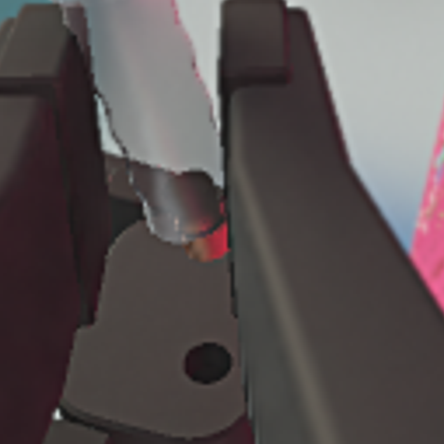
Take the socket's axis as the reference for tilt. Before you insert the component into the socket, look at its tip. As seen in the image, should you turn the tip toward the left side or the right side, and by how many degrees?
The left side, 11 degrees
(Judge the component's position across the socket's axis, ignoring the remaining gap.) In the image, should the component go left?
Yes
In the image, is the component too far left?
No
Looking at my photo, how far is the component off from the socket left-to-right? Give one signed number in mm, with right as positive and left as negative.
+1.8 mm
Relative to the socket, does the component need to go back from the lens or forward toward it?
Back from the lens, 1.2 mm.
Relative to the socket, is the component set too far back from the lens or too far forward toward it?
Too far forward toward the lens, 1.2 mm.
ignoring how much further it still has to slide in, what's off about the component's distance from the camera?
it's too close
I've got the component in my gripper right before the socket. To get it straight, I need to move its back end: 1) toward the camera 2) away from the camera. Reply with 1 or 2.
1
